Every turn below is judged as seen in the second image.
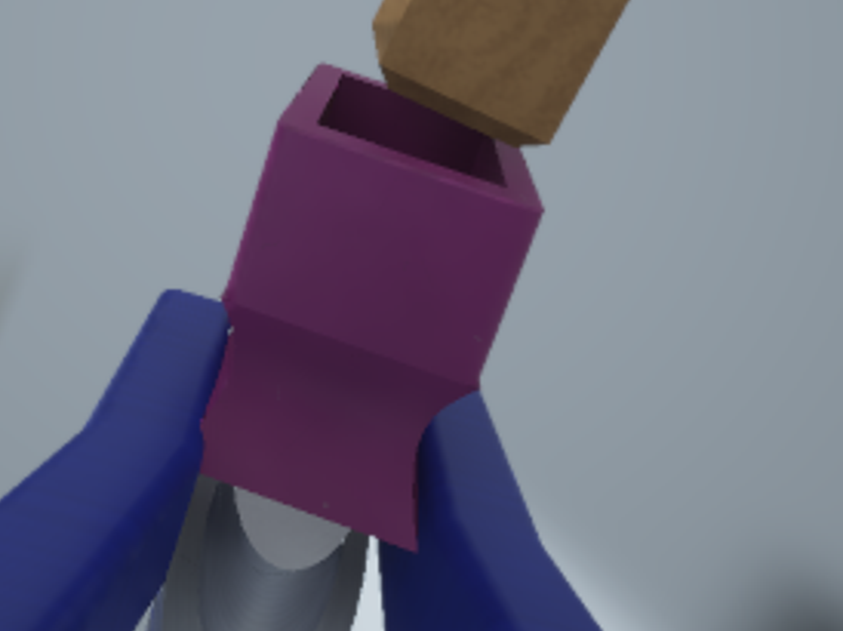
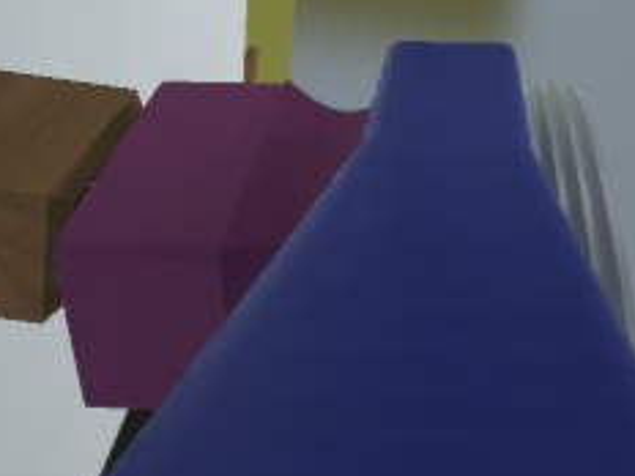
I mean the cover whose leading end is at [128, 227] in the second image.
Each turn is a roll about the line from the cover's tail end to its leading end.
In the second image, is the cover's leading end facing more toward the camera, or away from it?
Away
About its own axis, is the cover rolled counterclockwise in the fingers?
Yes
